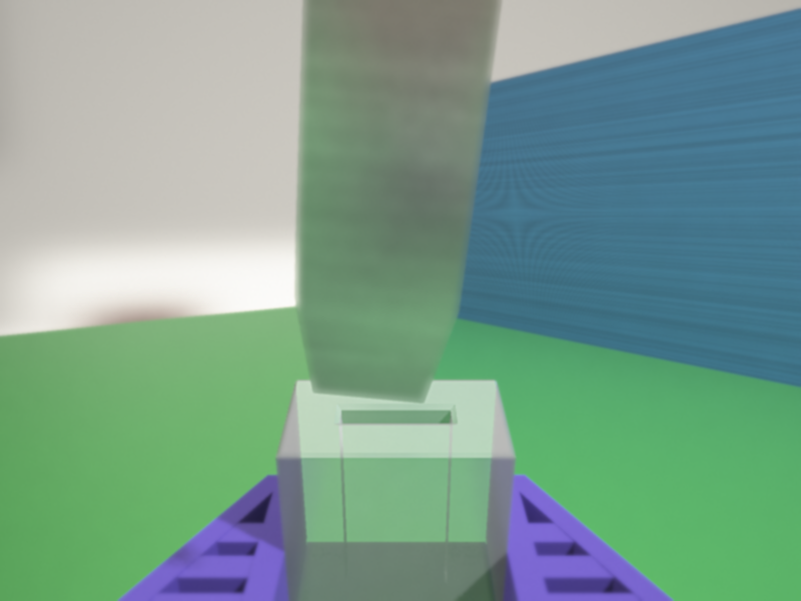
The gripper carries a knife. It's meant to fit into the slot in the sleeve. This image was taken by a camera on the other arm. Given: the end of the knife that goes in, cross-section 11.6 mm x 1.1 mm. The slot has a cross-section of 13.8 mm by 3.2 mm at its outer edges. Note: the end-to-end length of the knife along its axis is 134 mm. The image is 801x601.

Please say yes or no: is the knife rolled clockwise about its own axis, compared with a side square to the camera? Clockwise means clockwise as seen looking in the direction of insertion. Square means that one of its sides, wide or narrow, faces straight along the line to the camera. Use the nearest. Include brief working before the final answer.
Across its leading end, its midline runs from [313, 390] to [423, 400]
Square to the camera, that would run from [313, 391] to [423, 400]
So it's rolled about 2° clockwise
So: Yes

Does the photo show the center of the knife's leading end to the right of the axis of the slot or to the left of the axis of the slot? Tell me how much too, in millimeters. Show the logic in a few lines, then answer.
Leading end at [368, 395], slot at [395, 413]
Gap along the axis ≈ 19.5 mm
Pushed straight in, it lands at [372, 584]
Its miss has a component of 24.1 px to the left
Scale that way ≈ 9.46 px/mm
Offset = 24.1 / 9.46 = 2.5 mm
So: Left, 2.5 mm

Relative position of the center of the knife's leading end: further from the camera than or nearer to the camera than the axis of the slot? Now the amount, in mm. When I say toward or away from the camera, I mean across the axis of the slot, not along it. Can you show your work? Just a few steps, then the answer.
Leading end at [368, 395], slot at [395, 413]
Gap along the axis ≈ 19.5 mm
Pushed straight in, it lands at [372, 584]
Its miss has a component of 166.0 px nearer to the camera
Scale that way ≈ 6.26 px/mm
Offset = 166.0 / 6.26 = 26.5 mm
So: Nearer, 26.5 mm

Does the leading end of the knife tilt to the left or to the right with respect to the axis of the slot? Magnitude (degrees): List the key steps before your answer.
Leading end at [368, 395]
20 mm back along its center line: [391, 132]
If it were straight, that would be at [363, 131]
The difference has a component of 27.8 px to the right
At about 15.51 px/mm, that's 27.8 / 15.51 = 1.8 mm
Its rear end leans asin(1.8 / 20) = 5° that way, so its leading end points to the left
So: Left, 5 degrees

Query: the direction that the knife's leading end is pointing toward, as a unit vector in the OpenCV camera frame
[-0.09, 0.91, 0.41]
